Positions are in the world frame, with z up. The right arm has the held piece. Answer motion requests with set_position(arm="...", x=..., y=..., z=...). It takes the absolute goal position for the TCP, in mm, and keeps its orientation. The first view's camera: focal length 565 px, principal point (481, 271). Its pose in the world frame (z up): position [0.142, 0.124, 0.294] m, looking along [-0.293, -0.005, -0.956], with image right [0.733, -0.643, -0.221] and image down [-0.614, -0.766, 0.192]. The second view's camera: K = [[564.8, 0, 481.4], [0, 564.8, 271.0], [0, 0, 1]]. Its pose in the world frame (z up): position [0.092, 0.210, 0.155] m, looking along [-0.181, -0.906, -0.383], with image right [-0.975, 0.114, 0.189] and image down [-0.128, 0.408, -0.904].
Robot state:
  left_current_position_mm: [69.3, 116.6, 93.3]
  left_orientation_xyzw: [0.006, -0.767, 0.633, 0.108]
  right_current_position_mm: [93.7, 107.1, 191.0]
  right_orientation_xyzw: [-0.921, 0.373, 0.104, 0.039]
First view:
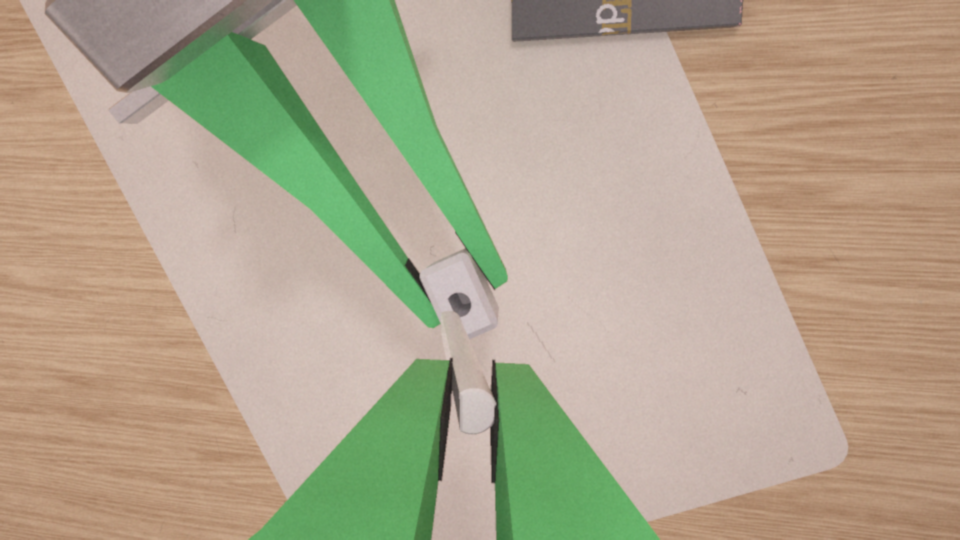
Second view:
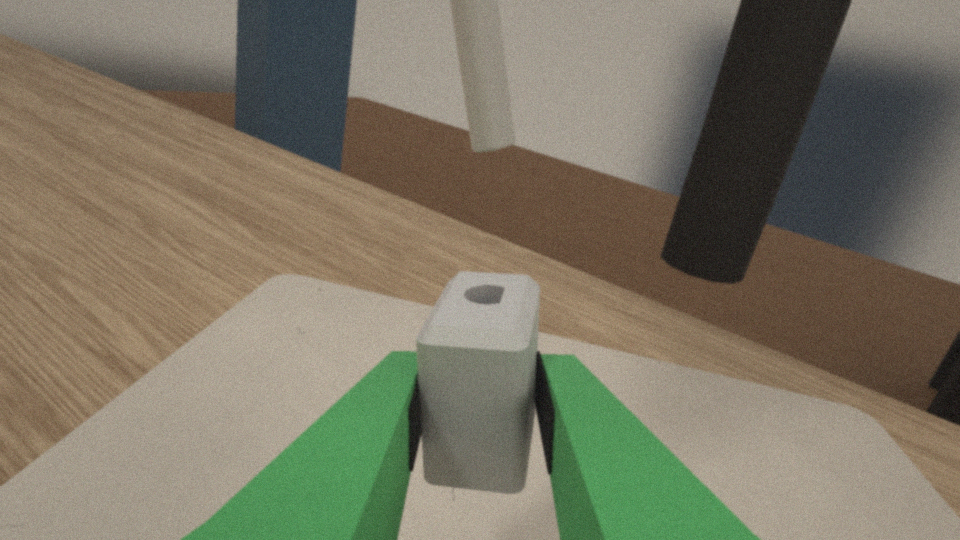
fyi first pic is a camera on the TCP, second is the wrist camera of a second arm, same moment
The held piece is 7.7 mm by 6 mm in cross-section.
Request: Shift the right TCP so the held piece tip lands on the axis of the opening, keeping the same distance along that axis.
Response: set_position(arm="right", x=95.0, y=107.4, z=190.8)
